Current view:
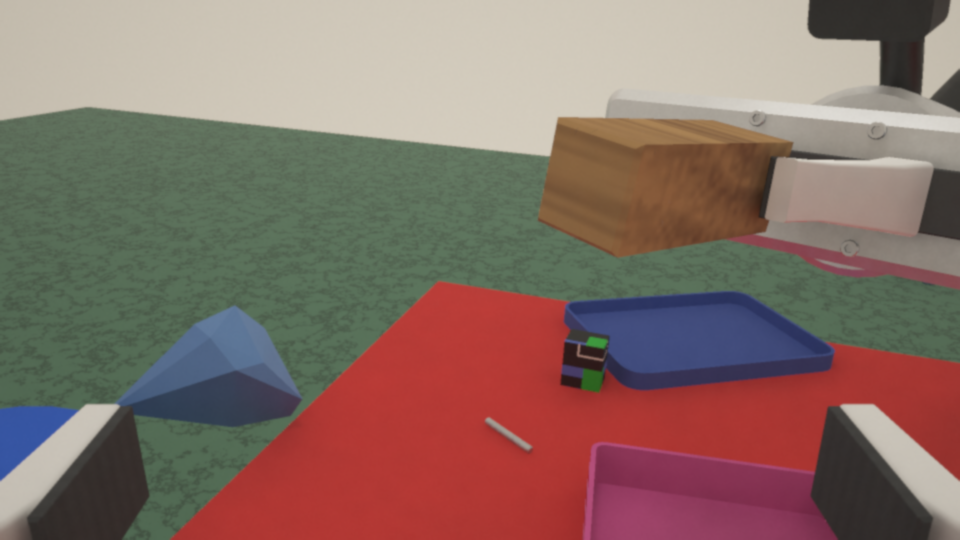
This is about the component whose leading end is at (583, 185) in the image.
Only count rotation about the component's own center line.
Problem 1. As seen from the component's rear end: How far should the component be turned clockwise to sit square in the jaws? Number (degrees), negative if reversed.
7

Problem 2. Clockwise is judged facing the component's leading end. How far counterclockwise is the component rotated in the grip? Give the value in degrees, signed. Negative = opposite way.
-7

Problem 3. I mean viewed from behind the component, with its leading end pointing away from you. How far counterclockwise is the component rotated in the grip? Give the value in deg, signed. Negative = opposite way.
7
